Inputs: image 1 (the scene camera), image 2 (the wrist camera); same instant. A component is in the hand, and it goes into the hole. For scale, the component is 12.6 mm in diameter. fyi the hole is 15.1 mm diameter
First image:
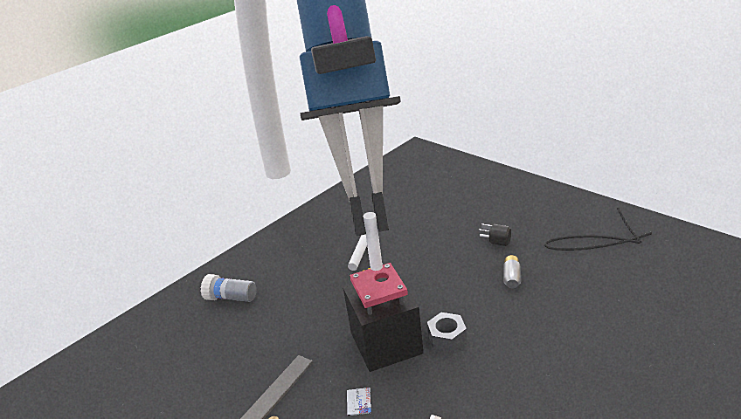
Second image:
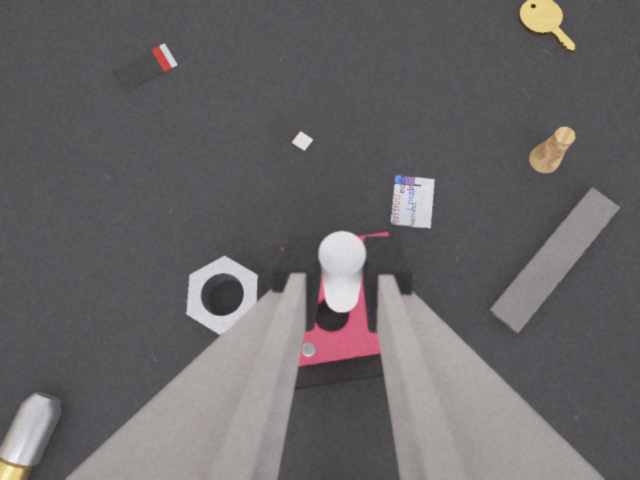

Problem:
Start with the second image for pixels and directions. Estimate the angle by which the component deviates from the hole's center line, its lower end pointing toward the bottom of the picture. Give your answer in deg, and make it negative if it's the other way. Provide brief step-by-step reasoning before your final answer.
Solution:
Lower end at (341, 295)
50 mm back along its center line: (342, 266)
If it were straight, that would be at (342, 266)
The difference has a component of 0.0 px toward the bottom of the picture
At about 3.29 px/mm, that's 0.0 / 3.29 = 0.0 mm
Its upper end leans asin(0.0 / 50) = 0° that way
Answer: 0
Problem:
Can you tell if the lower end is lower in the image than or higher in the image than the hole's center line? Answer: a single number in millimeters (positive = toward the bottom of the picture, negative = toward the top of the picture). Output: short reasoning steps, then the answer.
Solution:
Lower end at (341, 295), hole at (331, 313)
Gap along the axis ≈ 17.5 mm
Pushed straight in, it lands at (341, 303)
Its miss has a component of 10.0 px toward the top of the picture
Scale that way ≈ 2.38 px/mm
Offset = 10.0 / 2.38 = 4.2 mm
Answer: -4.2
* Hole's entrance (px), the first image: (381, 276)
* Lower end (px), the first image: (376, 267)
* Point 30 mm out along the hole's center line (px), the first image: (378, 254)
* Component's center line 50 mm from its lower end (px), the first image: (371, 227)
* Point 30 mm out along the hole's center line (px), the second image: (330, 301)
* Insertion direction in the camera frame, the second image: [0.04, 0.28, 0.96]
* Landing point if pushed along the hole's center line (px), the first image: (378, 280)
